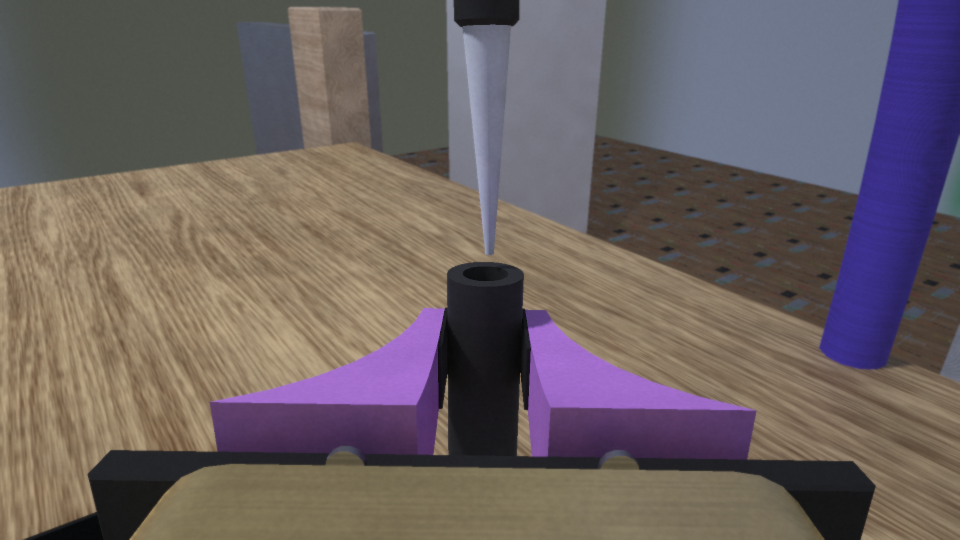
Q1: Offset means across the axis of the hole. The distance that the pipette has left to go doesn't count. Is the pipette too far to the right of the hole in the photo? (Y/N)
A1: Y
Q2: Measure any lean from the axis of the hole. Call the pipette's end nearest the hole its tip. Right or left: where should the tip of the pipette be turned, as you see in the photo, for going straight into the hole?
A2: left
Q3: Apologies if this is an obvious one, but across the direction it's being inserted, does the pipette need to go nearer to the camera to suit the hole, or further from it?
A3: nearer
